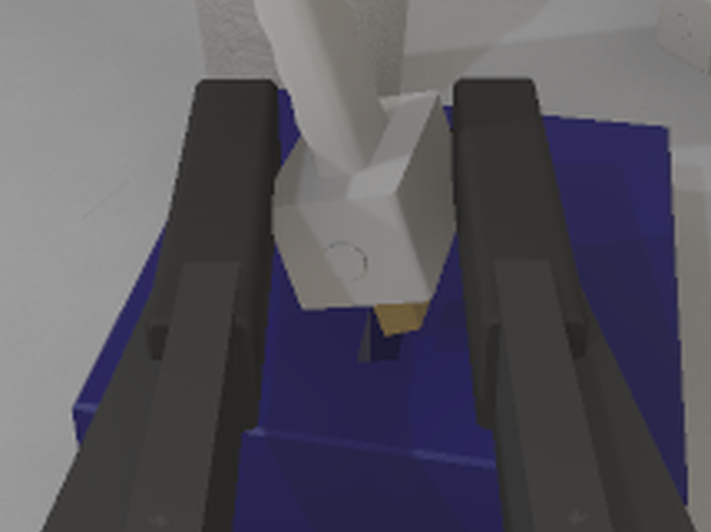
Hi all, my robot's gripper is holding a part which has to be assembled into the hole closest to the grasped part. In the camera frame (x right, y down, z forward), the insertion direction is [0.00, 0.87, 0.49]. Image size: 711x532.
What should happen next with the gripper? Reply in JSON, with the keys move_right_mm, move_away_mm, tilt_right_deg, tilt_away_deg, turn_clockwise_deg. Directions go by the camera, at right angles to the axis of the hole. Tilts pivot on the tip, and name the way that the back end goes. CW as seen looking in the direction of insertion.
{"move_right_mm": -3.2, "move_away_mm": -0.6, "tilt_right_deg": 17, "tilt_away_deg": -6, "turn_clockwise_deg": -5}
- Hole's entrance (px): [382, 335]
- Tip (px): [411, 310]
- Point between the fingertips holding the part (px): [365, 127]
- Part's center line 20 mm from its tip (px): [360, 167]
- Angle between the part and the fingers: 96 deg
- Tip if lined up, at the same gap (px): [383, 314]
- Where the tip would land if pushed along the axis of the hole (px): [410, 331]
